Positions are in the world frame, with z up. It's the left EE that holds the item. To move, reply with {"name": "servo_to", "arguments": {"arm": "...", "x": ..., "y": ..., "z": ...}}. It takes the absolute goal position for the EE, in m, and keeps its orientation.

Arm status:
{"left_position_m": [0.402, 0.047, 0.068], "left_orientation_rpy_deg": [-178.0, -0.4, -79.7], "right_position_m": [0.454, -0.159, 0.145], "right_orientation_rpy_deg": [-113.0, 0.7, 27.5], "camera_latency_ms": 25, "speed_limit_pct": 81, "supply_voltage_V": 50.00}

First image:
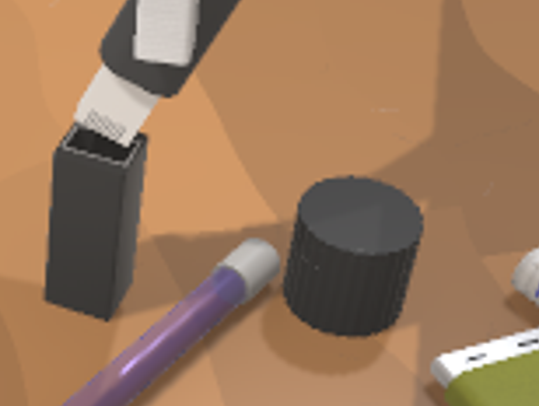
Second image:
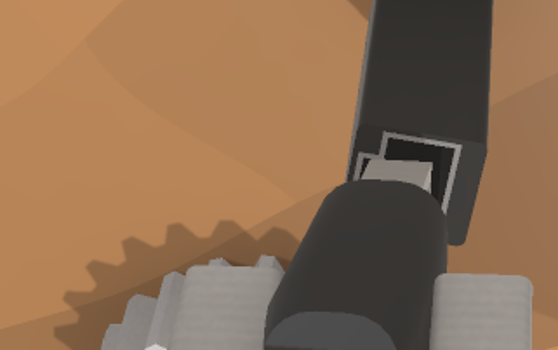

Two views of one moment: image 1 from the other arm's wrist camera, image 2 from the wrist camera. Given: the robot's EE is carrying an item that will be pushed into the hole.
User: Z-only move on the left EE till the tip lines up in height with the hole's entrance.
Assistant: {"name": "servo_to", "arguments": {"arm": "left", "x": 0.402, "y": 0.047, "z": 0.064}}
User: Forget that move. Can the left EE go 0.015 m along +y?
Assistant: {"name": "servo_to", "arguments": {"arm": "left", "x": 0.402, "y": 0.062, "z": 0.068}}
